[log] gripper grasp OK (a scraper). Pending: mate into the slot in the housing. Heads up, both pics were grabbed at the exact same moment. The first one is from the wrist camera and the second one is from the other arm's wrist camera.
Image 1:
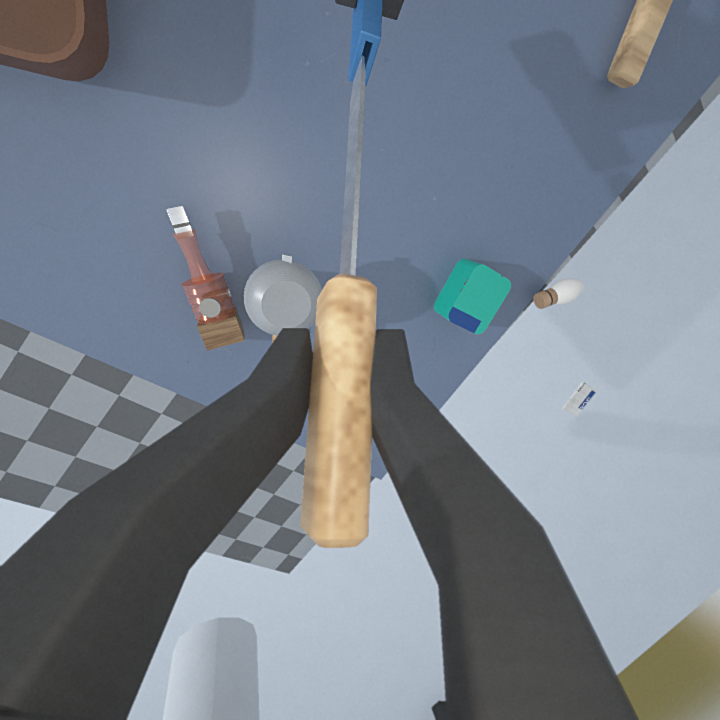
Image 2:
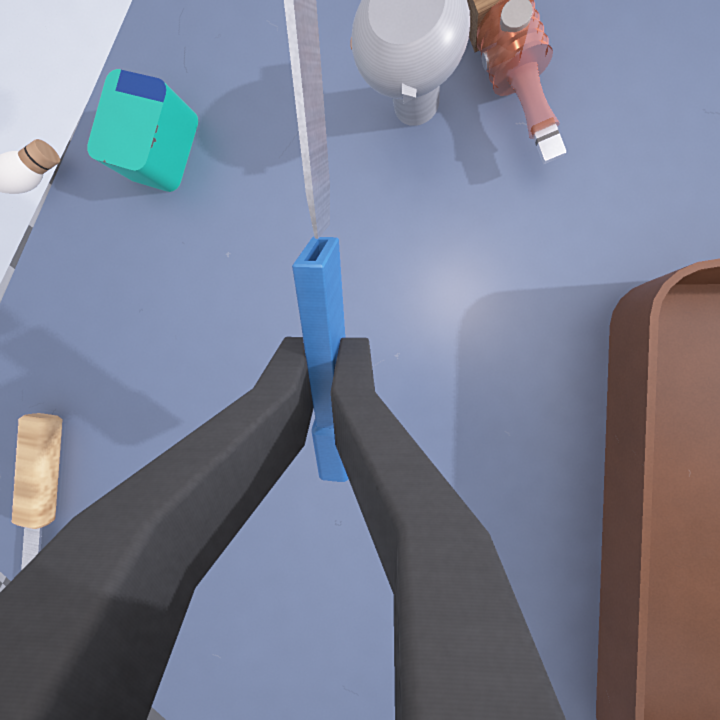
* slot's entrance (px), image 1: x=363, y=61
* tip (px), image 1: x=358, y=68
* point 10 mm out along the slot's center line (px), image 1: x=362, y=86
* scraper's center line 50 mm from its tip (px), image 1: x=350, y=210
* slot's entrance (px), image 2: x=316, y=249
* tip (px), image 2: x=322, y=231
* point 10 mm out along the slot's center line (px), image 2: x=311, y=197
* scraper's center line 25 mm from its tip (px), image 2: x=307, y=69
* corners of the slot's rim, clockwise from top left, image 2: x=318, y=239, x=328, y=239, x=315, y=261, x=303, y=260
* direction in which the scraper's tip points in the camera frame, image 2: [0.02, 0.79, 0.62]
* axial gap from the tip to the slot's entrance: 3.7 mm
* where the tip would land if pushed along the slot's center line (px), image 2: x=324, y=249
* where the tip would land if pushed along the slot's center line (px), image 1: x=359, y=59
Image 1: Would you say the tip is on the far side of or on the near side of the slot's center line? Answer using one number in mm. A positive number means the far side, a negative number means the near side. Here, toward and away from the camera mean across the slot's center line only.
-0.4
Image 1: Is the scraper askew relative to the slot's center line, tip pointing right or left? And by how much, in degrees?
0°
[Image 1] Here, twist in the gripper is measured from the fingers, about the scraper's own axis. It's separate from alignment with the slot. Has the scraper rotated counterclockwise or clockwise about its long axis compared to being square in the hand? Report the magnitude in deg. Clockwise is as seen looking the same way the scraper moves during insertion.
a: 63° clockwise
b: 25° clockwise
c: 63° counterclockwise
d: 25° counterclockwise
b
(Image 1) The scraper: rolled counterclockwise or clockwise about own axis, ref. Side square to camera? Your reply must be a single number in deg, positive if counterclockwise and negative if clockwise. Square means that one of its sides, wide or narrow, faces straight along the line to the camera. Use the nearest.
-16
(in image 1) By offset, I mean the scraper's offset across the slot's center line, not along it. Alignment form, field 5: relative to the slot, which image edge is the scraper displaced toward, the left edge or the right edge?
Left edge
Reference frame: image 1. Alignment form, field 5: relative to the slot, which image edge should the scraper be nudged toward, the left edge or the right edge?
Right edge
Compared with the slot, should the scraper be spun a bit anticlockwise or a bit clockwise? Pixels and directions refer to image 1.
anticlockwise
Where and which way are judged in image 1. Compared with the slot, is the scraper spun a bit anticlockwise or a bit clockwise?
clockwise
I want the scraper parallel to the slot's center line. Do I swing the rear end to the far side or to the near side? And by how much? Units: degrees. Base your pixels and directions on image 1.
0°
